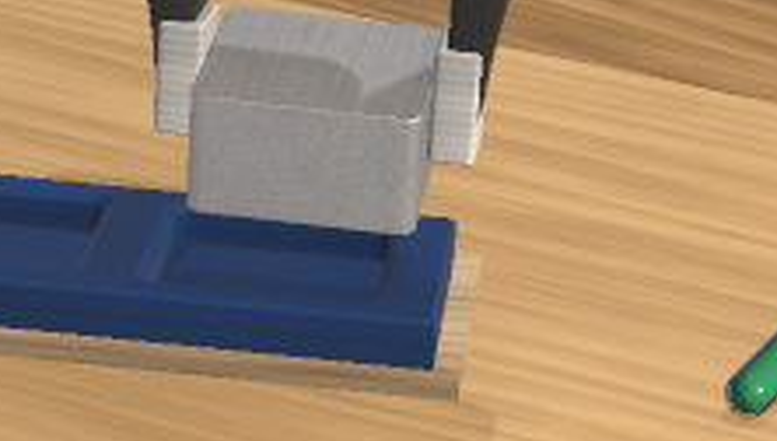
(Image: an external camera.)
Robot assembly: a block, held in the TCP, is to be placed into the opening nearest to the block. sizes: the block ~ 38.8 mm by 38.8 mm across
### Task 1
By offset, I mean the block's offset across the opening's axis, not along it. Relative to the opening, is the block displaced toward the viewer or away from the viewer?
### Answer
Toward the viewer

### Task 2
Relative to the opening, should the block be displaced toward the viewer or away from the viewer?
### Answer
Away from the viewer

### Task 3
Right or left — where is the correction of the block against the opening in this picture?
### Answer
Left

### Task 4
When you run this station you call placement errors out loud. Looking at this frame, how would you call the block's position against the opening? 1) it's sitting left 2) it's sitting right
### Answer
2

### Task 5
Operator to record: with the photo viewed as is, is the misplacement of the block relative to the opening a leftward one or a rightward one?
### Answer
Rightward

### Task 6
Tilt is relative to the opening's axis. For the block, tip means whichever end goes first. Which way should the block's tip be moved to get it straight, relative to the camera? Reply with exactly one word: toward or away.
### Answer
toward

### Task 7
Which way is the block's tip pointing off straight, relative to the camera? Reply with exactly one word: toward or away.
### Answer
away
